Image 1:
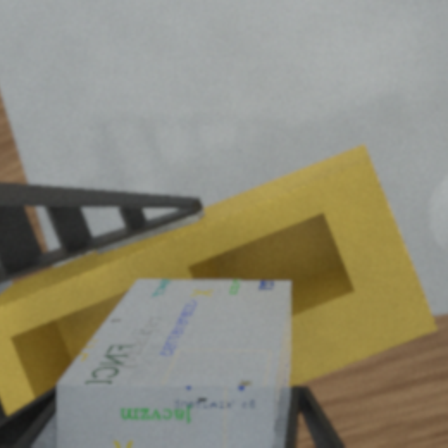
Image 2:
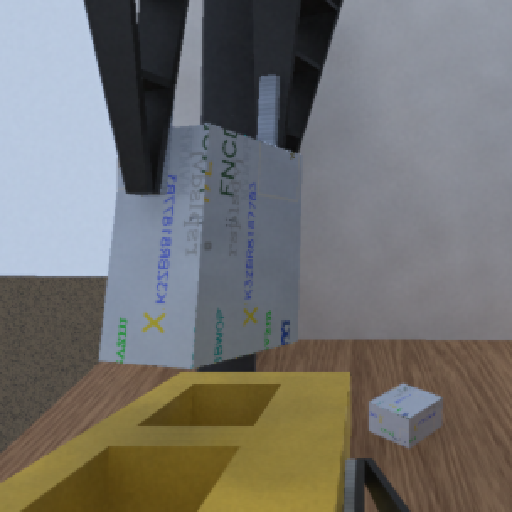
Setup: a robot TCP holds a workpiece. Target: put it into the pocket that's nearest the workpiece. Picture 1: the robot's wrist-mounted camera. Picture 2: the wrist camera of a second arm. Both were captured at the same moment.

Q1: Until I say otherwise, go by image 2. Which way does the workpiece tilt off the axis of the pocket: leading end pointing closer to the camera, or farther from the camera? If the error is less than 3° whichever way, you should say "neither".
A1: neither
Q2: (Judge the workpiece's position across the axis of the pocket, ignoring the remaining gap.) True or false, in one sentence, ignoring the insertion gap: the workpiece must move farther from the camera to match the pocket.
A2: True, it must move farther from the camera.
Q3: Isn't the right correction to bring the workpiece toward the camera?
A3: No
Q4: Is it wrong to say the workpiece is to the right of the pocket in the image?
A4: Yes
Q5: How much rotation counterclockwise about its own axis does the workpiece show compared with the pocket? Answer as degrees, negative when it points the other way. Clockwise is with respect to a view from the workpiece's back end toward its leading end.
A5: -22.3
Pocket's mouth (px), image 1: (271, 278)
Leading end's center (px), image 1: (214, 323)
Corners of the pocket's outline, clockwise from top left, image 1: (187, 266), (323, 212), (355, 291), (219, 345)
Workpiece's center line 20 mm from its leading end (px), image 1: (196, 367)
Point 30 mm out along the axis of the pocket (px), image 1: (258, 334)
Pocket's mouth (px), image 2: (219, 402)
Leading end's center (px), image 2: (208, 350)
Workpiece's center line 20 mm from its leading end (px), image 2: (214, 255)
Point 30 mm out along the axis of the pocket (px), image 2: (226, 269)
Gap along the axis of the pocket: 13.4 mm
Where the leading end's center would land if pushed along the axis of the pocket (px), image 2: (204, 418)
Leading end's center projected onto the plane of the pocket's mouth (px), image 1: (223, 299)
